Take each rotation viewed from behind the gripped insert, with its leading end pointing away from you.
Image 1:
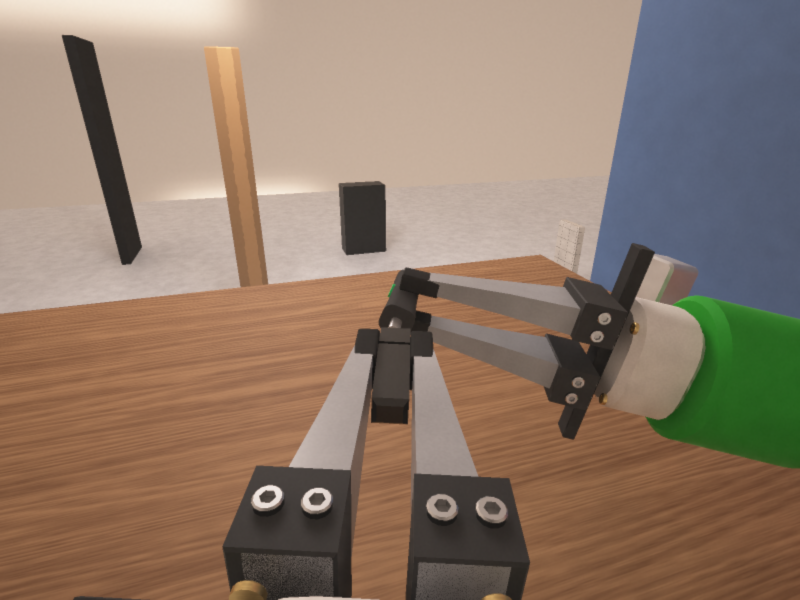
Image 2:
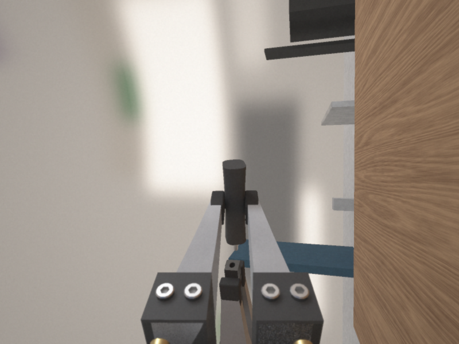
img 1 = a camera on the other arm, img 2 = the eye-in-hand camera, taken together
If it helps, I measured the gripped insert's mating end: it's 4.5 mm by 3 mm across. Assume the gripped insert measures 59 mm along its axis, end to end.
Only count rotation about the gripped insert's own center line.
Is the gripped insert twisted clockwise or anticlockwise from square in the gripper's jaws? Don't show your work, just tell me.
anticlockwise
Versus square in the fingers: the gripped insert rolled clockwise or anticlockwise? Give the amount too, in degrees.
anticlockwise, 11°
